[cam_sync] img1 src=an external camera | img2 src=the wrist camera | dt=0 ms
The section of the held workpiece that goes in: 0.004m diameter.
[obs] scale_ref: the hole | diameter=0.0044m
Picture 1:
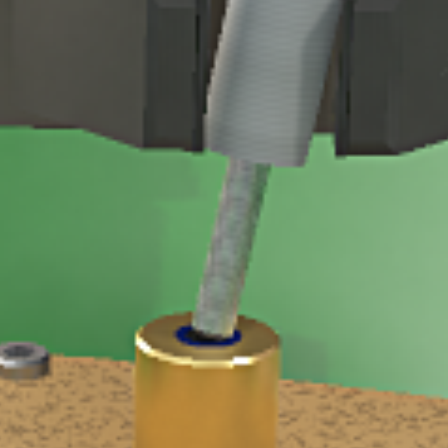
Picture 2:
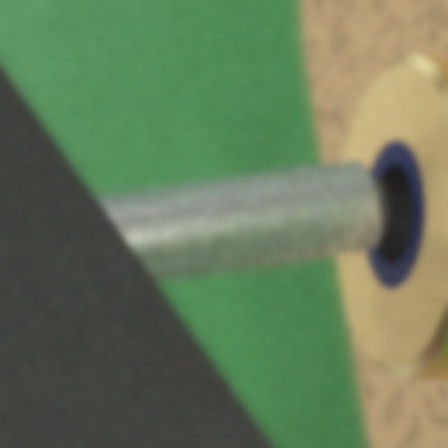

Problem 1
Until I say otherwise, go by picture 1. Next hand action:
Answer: Swing the held workpiece's tail end 10 degrees left and 7 degrees closer to the camera, pivoting on its tip. Shift the held workpiece 0.8 mm farther from the camera. Then push it straight in.
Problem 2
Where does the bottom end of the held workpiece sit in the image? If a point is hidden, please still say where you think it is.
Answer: x=211, y=334
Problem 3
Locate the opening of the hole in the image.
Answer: x=208, y=335
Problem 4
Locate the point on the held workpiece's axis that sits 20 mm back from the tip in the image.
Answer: x=256, y=131
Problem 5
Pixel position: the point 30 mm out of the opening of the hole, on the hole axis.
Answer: x=218, y=31
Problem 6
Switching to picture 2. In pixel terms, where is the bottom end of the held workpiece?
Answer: x=376, y=203
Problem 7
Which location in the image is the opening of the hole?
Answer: x=393, y=214
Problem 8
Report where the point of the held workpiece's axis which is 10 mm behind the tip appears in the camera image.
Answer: x=152, y=236
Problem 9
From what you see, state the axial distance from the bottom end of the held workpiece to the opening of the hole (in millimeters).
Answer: 0.5
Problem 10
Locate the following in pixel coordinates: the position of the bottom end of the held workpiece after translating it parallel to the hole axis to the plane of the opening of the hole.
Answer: x=386, y=204
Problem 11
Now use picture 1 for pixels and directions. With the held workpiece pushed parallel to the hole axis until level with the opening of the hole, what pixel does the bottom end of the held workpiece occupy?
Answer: x=211, y=338
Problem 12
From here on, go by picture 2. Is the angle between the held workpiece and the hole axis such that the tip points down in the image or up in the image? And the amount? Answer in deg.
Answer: 12 degrees up
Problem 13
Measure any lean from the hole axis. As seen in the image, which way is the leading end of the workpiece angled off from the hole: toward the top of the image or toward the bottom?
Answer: top
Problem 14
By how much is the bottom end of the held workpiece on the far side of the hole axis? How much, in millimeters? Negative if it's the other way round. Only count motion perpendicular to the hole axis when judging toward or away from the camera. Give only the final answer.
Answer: 0.8
